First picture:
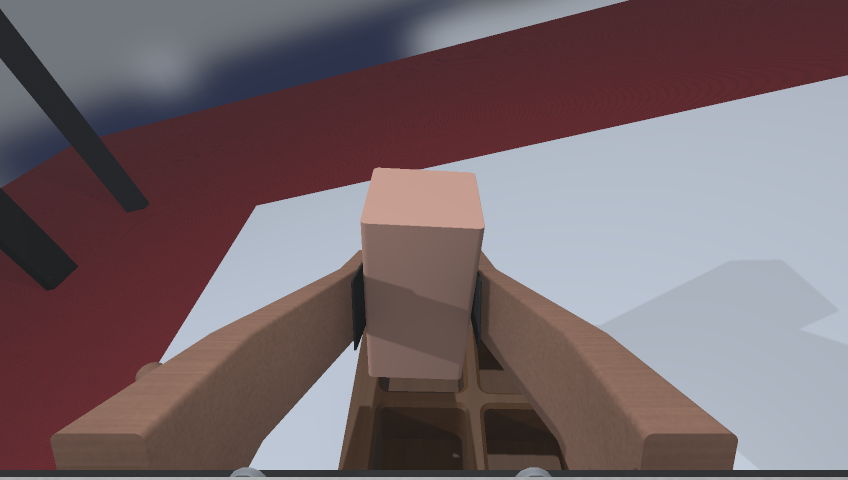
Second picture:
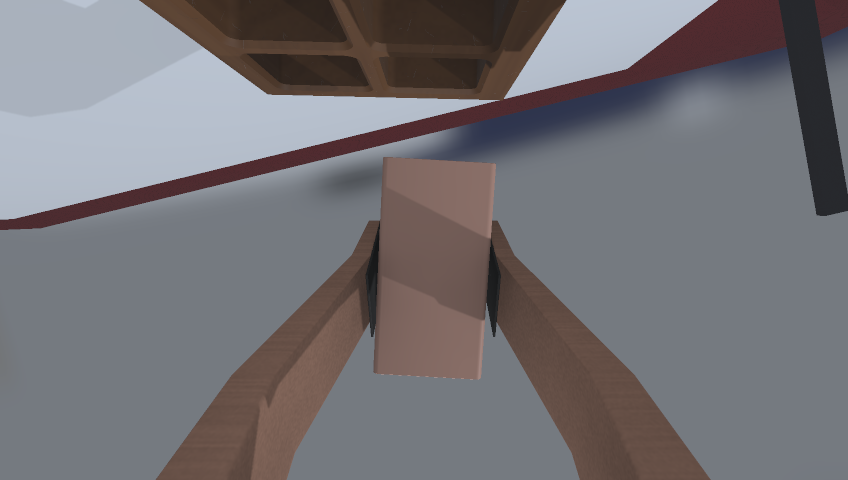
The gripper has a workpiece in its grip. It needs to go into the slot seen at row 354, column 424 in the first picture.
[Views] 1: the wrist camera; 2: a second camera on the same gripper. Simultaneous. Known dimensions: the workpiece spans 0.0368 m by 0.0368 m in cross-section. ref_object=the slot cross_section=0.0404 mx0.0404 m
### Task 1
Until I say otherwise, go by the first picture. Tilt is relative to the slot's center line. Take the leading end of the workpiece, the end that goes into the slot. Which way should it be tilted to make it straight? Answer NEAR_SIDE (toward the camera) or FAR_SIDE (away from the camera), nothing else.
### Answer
FAR_SIDE
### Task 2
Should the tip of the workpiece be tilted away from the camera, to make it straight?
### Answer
Yes
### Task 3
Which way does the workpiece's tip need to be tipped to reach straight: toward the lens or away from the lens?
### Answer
Away from the lens, by 2°.
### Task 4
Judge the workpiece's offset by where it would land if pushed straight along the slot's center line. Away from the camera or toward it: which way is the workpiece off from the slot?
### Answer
toward
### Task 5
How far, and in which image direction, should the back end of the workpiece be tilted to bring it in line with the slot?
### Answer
2° to the left
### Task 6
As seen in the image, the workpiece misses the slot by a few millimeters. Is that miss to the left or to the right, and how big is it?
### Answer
To the left, 3.7 mm
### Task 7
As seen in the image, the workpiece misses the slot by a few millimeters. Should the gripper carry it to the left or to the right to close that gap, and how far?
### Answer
To the right, 3.7 mm
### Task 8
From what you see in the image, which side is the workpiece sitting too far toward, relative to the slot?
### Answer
The left
